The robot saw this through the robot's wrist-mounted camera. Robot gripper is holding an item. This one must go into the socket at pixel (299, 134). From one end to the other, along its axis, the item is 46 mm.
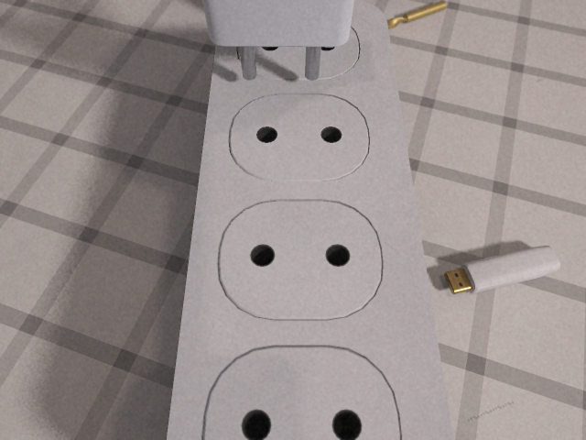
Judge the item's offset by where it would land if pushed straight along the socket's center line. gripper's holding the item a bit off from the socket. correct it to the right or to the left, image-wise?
to the right
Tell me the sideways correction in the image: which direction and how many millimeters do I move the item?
Right, 5.3 mm
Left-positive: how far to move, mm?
-5.3 mm
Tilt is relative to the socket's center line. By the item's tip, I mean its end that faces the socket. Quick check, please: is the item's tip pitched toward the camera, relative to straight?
No
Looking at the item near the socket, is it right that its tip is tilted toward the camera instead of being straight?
No
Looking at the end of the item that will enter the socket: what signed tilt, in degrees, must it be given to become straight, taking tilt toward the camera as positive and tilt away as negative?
3°
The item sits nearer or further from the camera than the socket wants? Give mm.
Further, 18.7 mm.
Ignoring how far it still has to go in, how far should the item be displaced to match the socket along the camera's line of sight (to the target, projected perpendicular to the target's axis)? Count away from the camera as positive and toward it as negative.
-18.7 mm
